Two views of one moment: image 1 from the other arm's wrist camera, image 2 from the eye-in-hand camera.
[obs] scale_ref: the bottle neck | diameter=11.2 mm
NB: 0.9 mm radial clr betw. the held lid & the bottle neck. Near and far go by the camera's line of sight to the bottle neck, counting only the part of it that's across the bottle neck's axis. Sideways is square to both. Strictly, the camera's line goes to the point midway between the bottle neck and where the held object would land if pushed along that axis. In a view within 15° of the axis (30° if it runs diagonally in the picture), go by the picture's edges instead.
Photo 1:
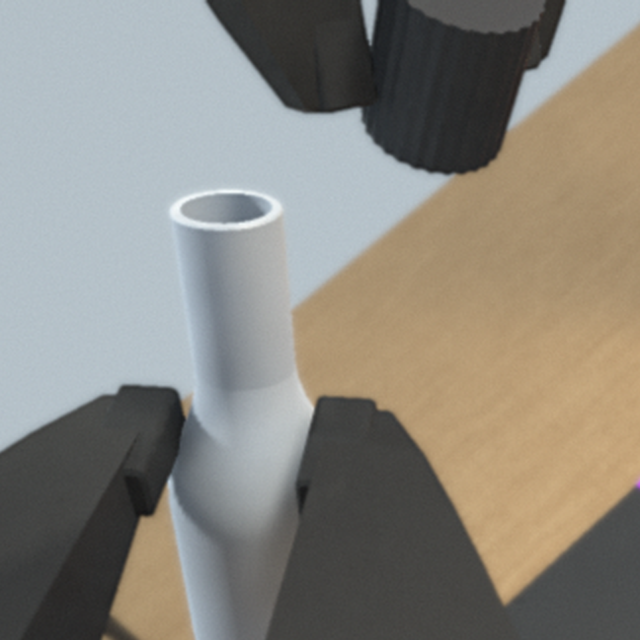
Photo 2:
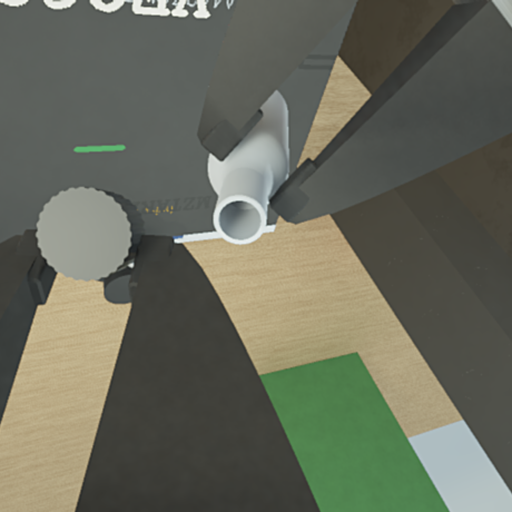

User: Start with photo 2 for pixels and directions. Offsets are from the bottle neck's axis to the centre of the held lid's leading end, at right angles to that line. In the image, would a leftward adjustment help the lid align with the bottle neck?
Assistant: No
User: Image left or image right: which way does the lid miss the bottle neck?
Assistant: Image left
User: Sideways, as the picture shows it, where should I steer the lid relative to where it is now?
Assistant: Further right
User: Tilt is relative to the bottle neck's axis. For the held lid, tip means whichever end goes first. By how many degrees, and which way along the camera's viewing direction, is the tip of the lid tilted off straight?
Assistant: 23° away from the camera
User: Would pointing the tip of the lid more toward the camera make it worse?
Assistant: No
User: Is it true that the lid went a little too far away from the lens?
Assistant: Yes
